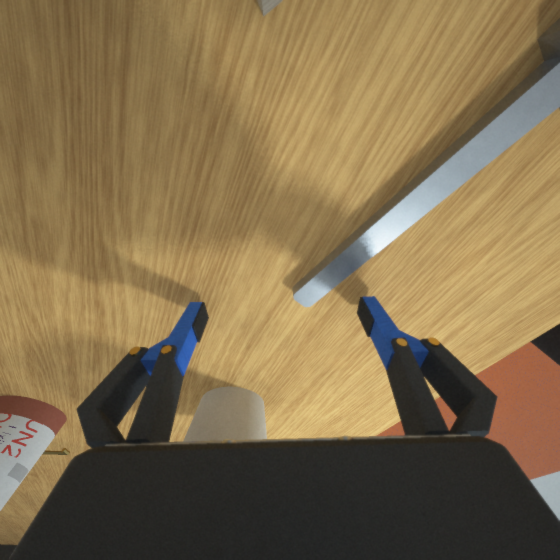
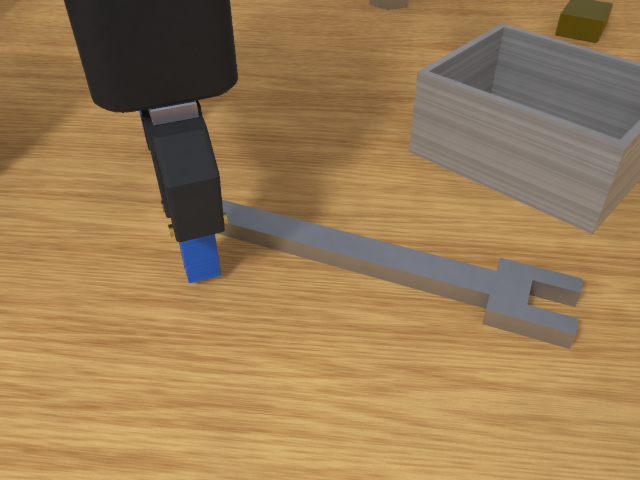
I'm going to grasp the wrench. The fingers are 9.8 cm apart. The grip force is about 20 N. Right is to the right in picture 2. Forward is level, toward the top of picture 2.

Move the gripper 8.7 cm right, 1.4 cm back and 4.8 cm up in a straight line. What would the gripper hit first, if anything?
Nothing
